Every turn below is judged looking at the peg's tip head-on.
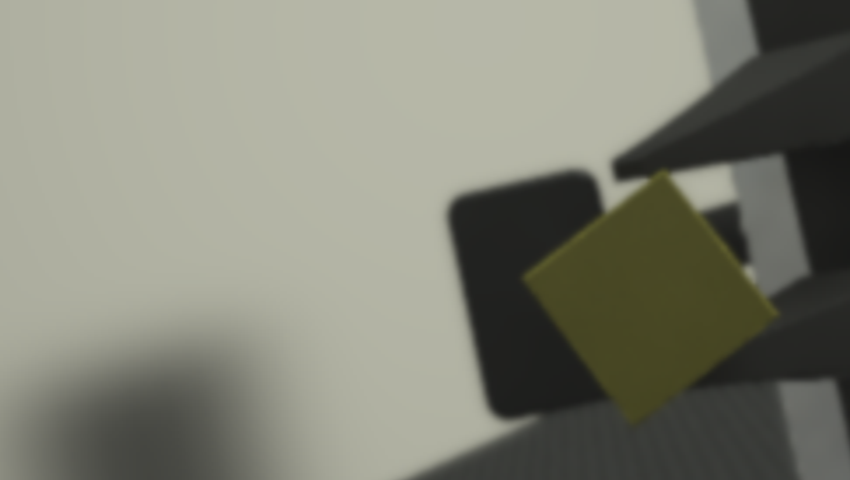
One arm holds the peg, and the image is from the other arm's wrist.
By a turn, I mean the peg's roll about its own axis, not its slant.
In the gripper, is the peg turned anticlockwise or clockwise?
Anticlockwise

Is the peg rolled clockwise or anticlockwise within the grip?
Anticlockwise
